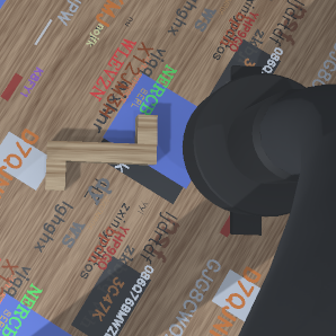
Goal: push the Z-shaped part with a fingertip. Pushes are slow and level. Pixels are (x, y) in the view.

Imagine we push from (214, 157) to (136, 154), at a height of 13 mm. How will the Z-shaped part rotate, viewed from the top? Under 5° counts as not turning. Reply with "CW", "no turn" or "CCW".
no turn
